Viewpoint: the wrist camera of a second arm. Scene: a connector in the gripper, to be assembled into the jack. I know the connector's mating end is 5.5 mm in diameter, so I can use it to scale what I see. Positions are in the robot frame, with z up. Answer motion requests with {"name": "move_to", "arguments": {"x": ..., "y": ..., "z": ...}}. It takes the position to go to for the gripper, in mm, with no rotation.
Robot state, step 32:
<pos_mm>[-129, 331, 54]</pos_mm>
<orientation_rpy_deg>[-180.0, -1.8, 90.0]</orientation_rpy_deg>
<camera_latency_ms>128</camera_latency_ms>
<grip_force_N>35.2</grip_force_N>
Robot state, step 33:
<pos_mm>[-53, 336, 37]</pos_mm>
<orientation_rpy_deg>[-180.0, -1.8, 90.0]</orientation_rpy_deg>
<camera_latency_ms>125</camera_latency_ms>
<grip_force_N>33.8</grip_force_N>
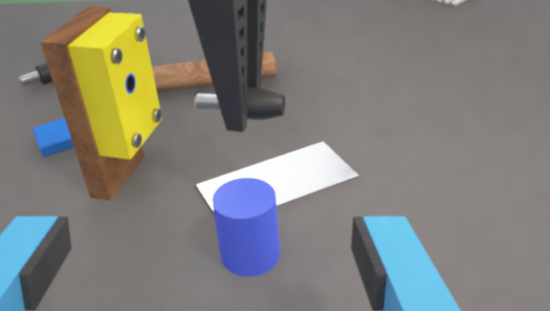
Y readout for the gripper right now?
336

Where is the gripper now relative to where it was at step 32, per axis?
[76, 5, -17]
